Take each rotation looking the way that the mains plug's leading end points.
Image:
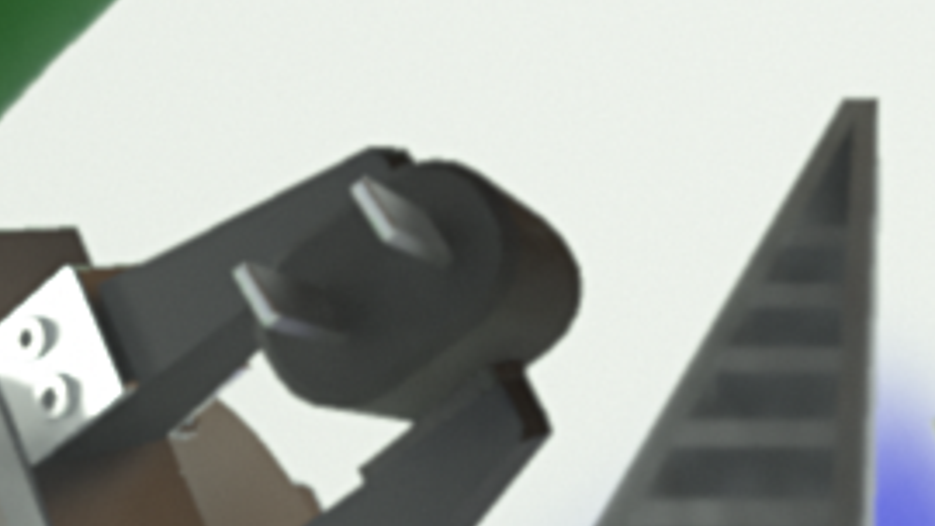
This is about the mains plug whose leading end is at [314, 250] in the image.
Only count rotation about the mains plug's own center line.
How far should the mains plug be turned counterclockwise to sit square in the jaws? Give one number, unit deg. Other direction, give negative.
5
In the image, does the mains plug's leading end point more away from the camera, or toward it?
toward
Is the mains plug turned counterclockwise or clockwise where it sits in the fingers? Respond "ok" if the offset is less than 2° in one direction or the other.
clockwise
